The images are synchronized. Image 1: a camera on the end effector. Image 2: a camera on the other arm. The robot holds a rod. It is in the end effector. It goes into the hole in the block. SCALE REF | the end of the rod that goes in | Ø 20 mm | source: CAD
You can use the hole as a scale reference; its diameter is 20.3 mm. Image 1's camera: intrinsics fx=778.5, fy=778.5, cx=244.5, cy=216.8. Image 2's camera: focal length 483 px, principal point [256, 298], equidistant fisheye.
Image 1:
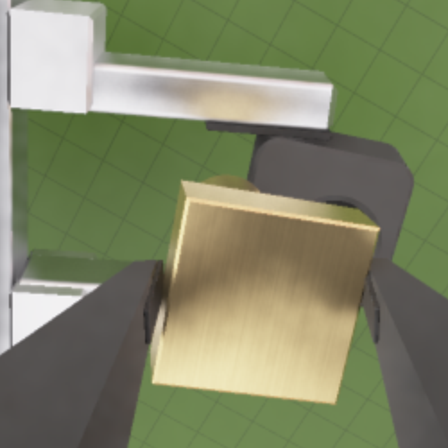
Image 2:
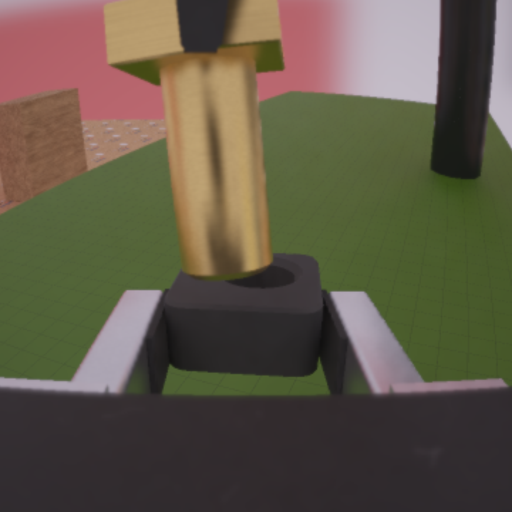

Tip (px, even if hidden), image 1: [223, 215]
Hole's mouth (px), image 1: [333, 241]
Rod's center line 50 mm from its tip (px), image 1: [258, 291]
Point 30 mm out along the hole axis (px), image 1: [346, 293]
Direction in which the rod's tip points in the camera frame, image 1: [-0.14, -0.26, 0.95]
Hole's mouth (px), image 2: [259, 270]
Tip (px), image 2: [228, 270]
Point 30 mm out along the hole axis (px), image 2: [261, 164]
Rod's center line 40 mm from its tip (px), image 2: [209, 85]
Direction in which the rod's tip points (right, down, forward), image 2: [0.09, 0.95, 0.29]
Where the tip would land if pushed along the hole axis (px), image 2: [228, 316]
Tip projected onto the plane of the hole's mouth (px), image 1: [225, 199]

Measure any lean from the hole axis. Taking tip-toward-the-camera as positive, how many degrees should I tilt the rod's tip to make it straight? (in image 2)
-9 degrees

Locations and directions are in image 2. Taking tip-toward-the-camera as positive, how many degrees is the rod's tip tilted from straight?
9 degrees

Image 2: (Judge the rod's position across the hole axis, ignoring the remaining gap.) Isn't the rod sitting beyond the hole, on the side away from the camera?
No

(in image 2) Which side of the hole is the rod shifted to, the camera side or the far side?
The camera side, 27.8 mm.

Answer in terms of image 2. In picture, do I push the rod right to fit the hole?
Yes

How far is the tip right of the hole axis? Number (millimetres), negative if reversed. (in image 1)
-25.7
